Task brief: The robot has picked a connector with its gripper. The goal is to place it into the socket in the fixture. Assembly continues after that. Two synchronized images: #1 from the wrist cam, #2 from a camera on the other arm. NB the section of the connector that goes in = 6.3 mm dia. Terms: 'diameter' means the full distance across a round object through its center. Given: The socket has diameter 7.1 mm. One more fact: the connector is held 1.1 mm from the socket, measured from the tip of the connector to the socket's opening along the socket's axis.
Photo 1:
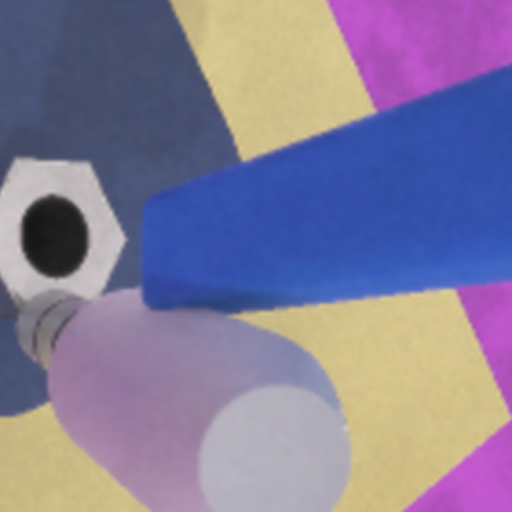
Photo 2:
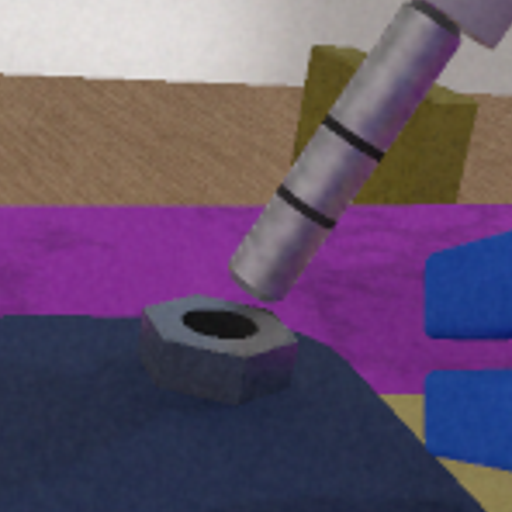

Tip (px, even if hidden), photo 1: (52, 326)
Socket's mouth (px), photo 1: (54, 236)
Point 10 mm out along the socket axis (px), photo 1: (126, 221)
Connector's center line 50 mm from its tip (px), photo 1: (220, 428)
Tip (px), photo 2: (250, 289)
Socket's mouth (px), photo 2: (219, 324)
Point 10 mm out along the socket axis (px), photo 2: (236, 218)
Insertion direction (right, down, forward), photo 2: [-0.13, 0.90, 0.42]
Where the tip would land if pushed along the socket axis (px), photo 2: (248, 300)
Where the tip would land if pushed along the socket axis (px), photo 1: (45, 327)
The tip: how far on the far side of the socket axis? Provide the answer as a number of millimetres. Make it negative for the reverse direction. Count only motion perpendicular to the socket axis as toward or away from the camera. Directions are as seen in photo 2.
7
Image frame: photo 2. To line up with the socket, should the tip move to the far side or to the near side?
Near side
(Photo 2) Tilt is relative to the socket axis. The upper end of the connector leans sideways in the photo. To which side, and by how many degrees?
Right, 25°
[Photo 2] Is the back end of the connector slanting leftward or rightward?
It slants rightward.
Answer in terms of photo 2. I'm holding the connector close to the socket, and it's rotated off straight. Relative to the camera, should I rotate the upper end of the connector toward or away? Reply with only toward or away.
toward
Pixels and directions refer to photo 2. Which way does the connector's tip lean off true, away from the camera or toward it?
Toward
